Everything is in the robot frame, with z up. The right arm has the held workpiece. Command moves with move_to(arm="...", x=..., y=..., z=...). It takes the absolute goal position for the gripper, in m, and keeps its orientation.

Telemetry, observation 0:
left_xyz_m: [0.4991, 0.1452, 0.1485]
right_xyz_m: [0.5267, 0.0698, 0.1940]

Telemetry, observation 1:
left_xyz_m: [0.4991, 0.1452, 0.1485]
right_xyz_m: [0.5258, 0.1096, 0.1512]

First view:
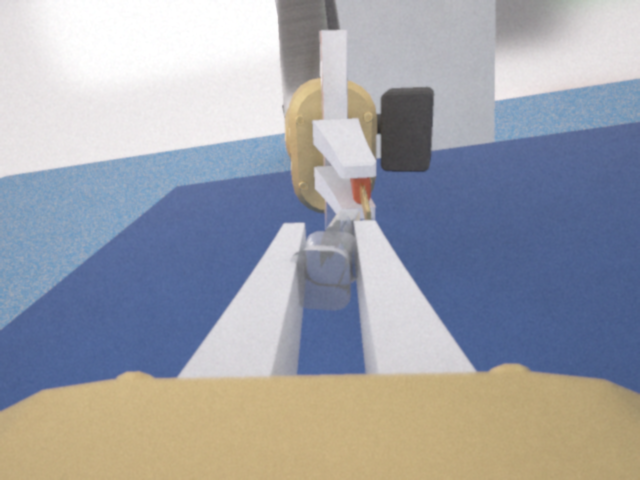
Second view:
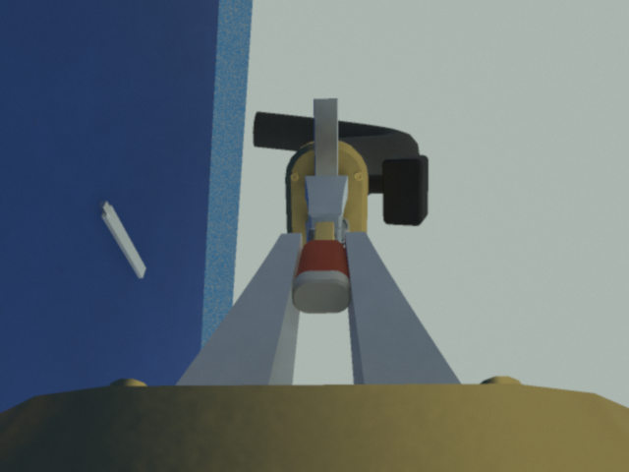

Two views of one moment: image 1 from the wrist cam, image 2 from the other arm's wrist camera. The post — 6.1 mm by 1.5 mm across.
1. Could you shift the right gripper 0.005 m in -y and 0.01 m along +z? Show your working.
Now at [0.5258, 0.1096, 0.1512]
Move by [0.0000, -0.0050, 0.0100]
x: 0.5258 + 0.0000 = 0.5258
y: 0.1096 - 0.0050 = 0.1046
z: 0.1512 + 0.0100 = 0.1612
So: move_to(arm="right", x=0.5258, y=0.1046, z=0.1612)
